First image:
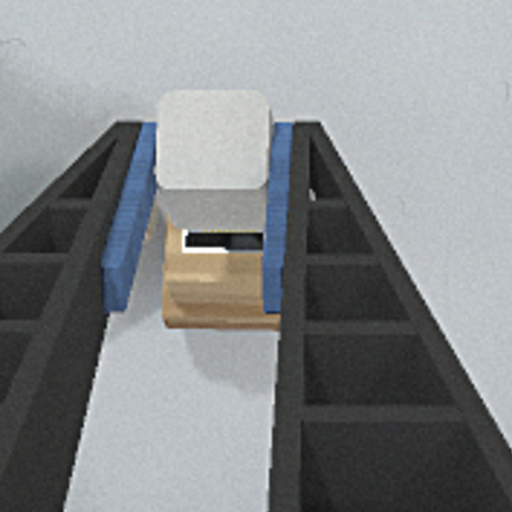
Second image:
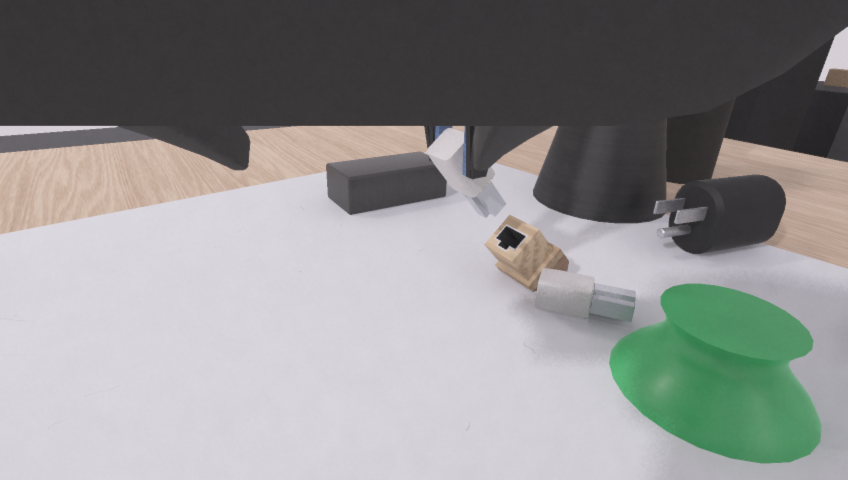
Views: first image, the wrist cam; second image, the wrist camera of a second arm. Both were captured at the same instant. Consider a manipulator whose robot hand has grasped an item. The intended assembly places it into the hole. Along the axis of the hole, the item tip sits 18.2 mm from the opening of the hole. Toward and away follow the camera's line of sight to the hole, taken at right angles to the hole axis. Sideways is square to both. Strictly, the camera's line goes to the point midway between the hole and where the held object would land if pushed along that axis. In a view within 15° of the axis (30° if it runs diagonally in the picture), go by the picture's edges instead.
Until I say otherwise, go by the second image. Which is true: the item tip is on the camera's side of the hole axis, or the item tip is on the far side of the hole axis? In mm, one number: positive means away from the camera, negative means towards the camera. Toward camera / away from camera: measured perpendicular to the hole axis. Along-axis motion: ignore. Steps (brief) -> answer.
The second image: leading end at (491, 205), hole at (510, 237)
The first image: leading end at (230, 209), hole at (224, 227)
Let g be the gap along the axis, d the offset away from the second image's camera, and s the offset to the right in the second image
s ≈ 1.6 mm
In the second image it looks 14.2 mm out along the axis: 0.68 g + 0.73 d = 14.2
In the first image it looks 1.3 mm across the axis (right is positive): 0.85 d - 0.52 s = 1.3
Solving: g = 18.2 mm, d = 2.5 mm
Answer: +2.5
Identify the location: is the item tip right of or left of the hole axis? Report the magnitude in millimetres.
Right, 1.6 mm
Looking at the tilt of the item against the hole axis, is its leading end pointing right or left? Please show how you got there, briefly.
Leading end at (491, 205)
30 mm back along its center line: (454, 154)
If it were straight, that would be at (452, 155)
The difference has a component of 3.0 px right
At about 2.9 px/mm, that's 3.0 / 2.9 = 1.0 mm
Its tail end leans asin(1.0 / 30) = 2° that way, so its leading end points left
Answer: Left
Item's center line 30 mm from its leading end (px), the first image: (215, 151)
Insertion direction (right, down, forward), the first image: [0.03, 0.39, 0.92]
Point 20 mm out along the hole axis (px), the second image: (488, 209)
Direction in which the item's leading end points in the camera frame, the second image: [0.52, 0.56, 0.65]
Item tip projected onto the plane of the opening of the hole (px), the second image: (511, 231)
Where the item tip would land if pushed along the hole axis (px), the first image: (236, 241)
